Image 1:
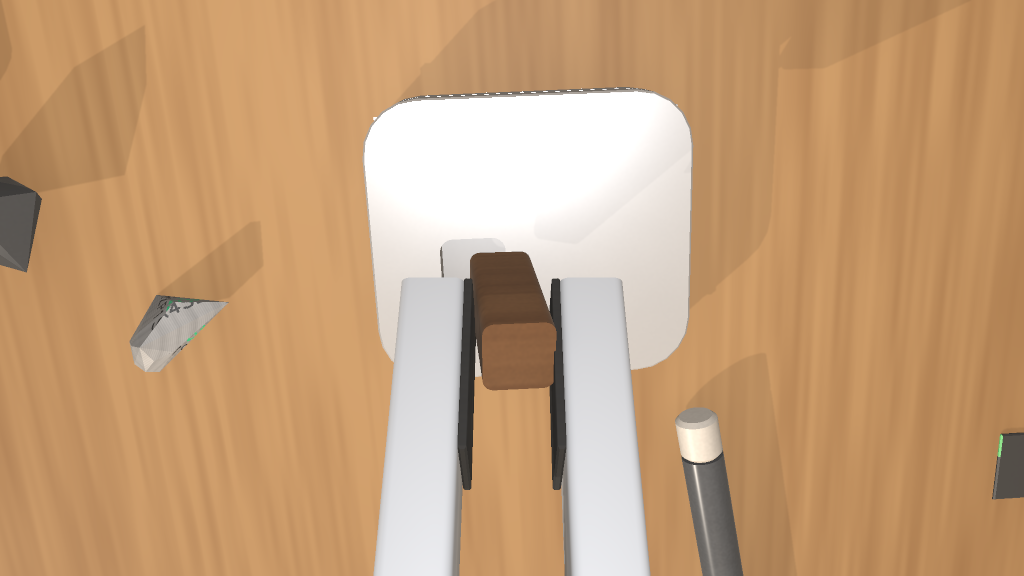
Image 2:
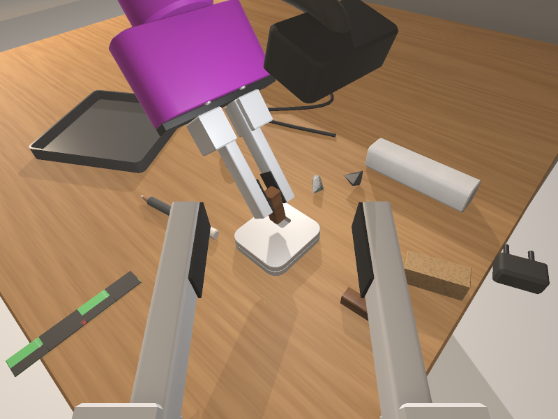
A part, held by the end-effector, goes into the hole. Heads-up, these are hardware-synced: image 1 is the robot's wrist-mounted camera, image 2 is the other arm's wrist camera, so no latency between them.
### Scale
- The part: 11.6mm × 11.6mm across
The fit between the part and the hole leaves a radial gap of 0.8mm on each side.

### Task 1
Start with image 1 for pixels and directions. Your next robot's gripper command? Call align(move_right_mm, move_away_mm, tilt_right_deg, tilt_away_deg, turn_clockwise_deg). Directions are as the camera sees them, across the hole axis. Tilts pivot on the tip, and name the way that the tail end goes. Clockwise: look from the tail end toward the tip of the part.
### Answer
align(-5.2, 0.5, -5, -6, -2)
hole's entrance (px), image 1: [473, 270]
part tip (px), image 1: [500, 280]
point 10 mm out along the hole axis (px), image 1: [472, 284]
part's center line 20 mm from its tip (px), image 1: [511, 324]
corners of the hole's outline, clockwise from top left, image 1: [439, 240], [505, 237], [507, 300], [443, 303]
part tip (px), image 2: [277, 218]
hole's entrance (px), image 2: [281, 220]
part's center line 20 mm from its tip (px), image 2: [273, 202]
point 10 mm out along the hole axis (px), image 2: [281, 213]
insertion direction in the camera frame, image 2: [0.03, 0.70, 0.71]
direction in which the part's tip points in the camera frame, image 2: [0.17, 0.71, 0.69]
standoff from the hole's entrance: 8 mm
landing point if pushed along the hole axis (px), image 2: [278, 224]
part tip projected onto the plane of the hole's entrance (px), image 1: [499, 269]
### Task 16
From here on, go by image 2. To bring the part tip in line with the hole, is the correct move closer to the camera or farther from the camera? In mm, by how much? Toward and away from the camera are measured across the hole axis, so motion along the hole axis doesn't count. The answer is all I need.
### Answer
4 mm farther
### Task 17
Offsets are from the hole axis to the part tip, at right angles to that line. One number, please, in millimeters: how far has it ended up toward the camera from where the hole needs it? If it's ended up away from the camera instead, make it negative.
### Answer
+4 mm
